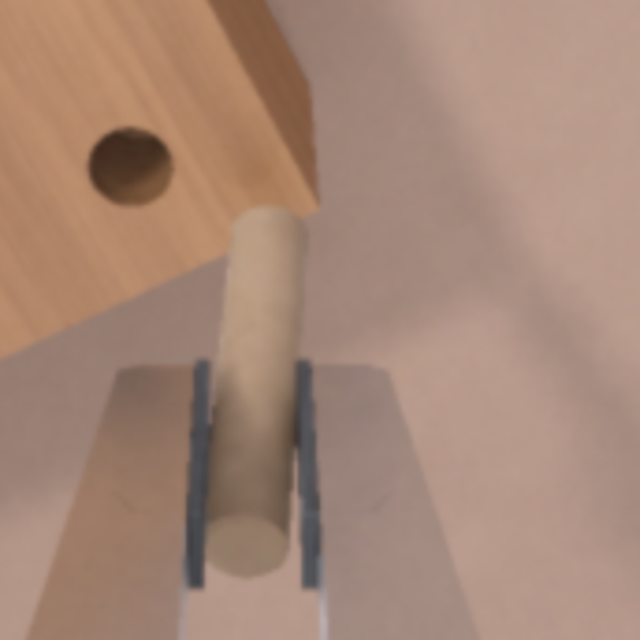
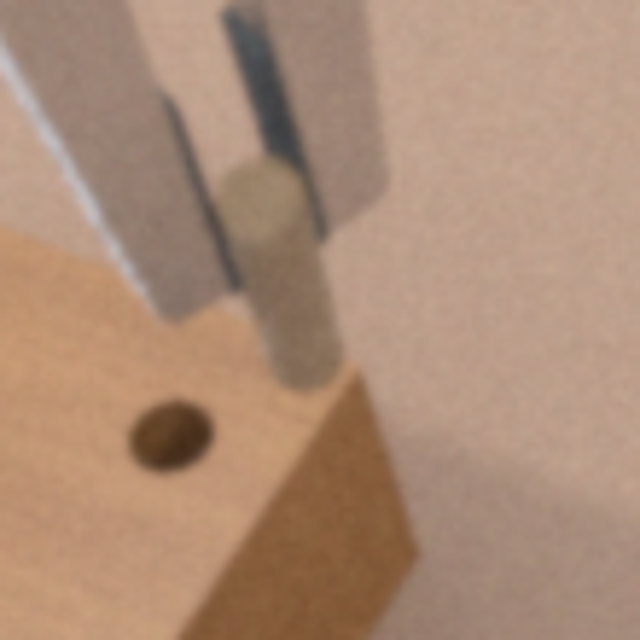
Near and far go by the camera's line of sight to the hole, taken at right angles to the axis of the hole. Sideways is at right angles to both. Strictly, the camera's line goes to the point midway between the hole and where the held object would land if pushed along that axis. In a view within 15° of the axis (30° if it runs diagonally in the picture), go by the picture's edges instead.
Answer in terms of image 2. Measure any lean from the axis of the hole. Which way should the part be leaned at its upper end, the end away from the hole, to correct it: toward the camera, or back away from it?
Back away from it
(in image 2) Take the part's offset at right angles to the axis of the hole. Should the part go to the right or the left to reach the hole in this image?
The left
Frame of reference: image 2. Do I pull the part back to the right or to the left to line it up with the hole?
left
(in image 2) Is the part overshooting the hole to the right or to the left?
right
